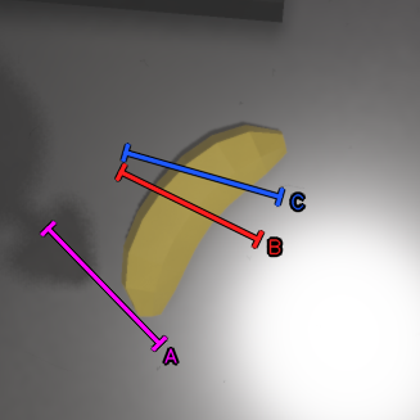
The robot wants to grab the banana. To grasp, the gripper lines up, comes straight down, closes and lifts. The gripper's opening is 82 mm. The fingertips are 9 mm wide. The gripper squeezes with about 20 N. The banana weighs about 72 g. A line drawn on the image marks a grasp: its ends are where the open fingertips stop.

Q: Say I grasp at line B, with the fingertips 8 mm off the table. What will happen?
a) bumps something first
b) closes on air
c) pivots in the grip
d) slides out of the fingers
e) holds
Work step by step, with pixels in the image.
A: Open fingertips: (121, 172) and (257, 239)
Way in: clear.
The fingers overlap it by 23 mm from their tips.
Width at the pads: 37 mm
Once gripped, the pads press on it about 10° from head-on.
Weight: about 72 g
Center of mass: (191, 208), 4 mm horizontally from the middle of where it's gripped
The pads can hold that.
Answer: e
